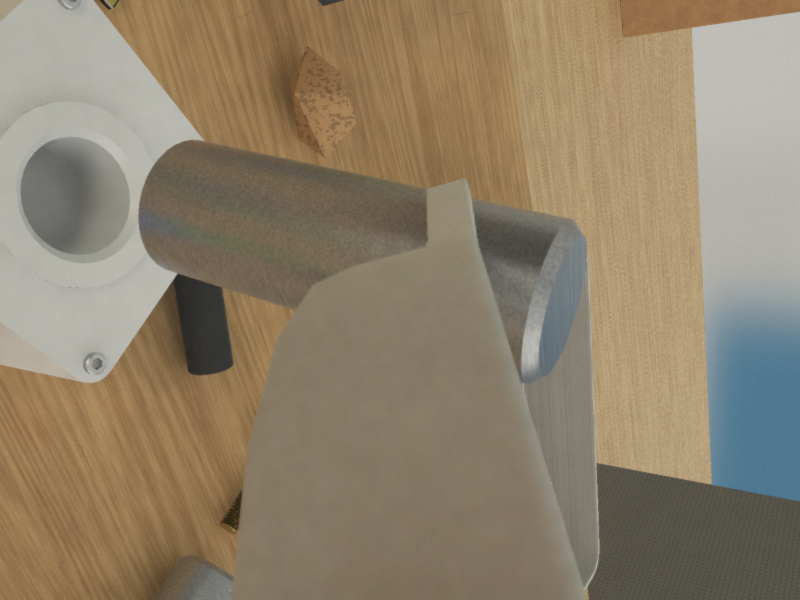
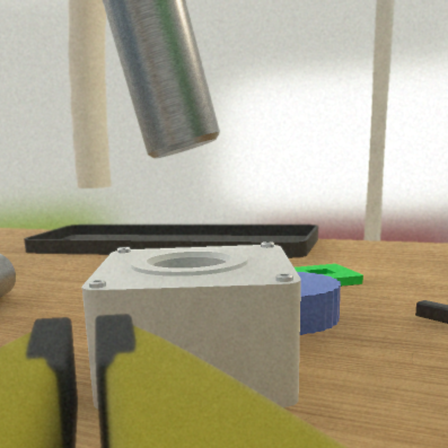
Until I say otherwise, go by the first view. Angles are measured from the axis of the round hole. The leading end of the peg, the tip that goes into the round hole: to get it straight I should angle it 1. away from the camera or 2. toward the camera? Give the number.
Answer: 1
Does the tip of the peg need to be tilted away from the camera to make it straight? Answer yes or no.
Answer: yes
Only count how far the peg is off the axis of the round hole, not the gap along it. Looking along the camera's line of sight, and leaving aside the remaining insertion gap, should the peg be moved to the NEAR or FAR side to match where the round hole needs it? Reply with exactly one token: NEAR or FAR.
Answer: FAR
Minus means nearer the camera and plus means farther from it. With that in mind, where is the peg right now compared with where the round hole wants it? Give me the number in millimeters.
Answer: -3.0 mm
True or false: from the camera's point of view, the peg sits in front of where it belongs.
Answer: True
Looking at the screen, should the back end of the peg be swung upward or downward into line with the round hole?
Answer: upward
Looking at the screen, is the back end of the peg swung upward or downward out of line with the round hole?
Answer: downward
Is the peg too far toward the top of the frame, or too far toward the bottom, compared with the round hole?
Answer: Too far toward the bottom
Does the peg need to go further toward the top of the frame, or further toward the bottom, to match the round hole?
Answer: Further toward the top
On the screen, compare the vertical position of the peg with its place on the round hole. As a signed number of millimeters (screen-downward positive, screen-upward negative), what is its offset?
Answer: +2.8 mm
